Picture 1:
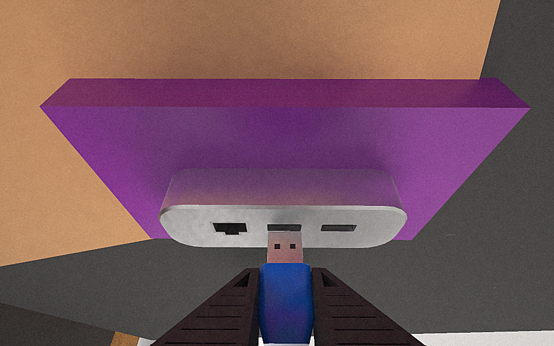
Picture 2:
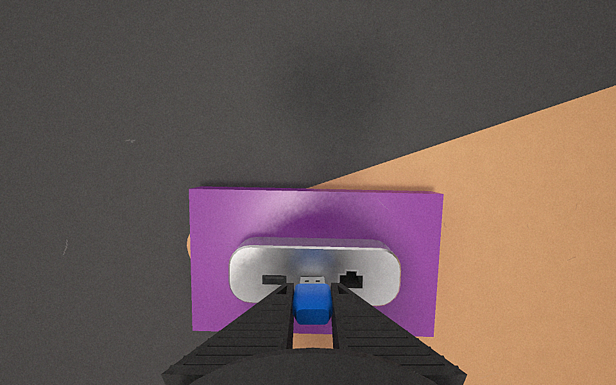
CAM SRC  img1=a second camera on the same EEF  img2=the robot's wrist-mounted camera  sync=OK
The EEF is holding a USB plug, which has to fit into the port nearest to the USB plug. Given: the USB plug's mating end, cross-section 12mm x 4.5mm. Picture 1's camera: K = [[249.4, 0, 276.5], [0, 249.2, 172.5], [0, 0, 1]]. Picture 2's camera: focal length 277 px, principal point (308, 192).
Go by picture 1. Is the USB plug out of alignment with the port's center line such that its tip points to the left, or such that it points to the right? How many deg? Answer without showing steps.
0.0°

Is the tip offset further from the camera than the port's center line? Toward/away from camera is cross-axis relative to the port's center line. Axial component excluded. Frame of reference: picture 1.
yes

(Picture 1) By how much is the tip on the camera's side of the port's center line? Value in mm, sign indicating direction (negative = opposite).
-1.0

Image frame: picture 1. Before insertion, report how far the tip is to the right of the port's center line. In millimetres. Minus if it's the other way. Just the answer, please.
0.2

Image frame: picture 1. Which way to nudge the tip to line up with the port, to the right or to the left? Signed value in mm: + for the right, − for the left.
-0.2
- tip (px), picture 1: (284, 234)
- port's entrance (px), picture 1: (284, 227)
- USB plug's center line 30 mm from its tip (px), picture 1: (286, 330)
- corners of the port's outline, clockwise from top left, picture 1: (266, 224), (301, 224), (300, 231), (267, 230)
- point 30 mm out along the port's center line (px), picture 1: (285, 321)
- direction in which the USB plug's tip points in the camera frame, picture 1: [0.01, -0.76, 0.65]
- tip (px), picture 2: (312, 280)
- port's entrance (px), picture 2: (312, 280)
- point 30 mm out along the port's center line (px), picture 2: (312, 311)
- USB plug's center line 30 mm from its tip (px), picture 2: (312, 312)
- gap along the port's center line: 2.1 mm
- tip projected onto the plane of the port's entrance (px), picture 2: (312, 279)
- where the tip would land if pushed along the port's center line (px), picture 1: (284, 229)
